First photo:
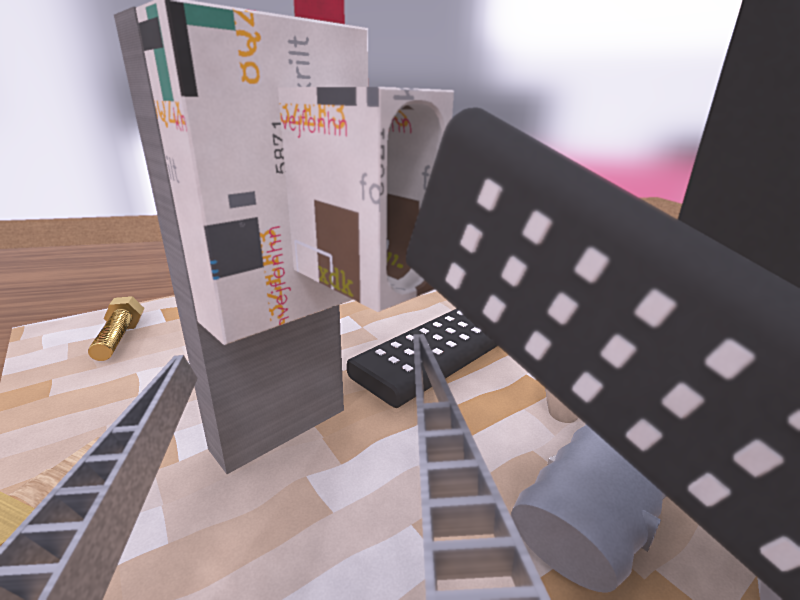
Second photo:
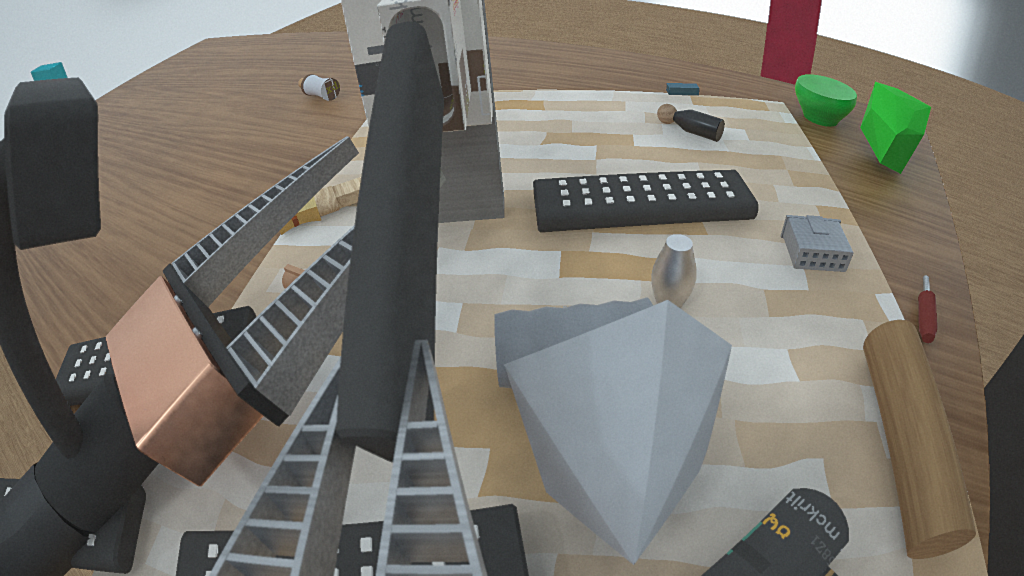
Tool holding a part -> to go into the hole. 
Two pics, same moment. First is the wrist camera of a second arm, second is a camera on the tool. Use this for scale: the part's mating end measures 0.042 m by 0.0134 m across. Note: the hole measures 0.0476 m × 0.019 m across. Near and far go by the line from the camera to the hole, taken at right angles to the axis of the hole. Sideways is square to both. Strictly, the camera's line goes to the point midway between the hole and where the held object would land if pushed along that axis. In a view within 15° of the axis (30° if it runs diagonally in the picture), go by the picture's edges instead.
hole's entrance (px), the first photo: x=415, y=204
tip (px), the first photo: x=439, y=193
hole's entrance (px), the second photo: x=422, y=69
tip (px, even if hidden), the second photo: x=417, y=66
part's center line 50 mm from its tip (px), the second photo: x=405, y=177
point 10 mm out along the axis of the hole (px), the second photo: x=419, y=79
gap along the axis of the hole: 8.1 mm
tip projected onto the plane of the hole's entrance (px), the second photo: x=420, y=59
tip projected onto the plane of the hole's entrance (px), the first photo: x=415, y=188

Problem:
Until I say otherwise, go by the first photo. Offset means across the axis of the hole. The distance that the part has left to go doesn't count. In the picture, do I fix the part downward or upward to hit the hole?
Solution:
Fix it downward in the picture.

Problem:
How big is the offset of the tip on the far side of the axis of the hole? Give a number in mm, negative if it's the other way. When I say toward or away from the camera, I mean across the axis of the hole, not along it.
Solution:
-1.6

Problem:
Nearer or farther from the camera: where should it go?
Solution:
farther

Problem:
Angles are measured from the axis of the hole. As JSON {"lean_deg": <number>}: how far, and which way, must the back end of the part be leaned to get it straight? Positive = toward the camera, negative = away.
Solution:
{"lean_deg": 6}

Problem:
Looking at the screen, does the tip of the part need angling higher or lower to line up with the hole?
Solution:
Lower

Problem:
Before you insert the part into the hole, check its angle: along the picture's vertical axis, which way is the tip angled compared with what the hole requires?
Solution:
Up

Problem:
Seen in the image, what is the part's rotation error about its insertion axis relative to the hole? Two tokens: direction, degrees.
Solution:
anticlockwise 2

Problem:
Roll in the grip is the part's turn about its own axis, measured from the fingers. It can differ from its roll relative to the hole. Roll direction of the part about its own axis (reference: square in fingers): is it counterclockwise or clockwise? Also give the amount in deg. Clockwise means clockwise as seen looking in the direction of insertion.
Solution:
0°
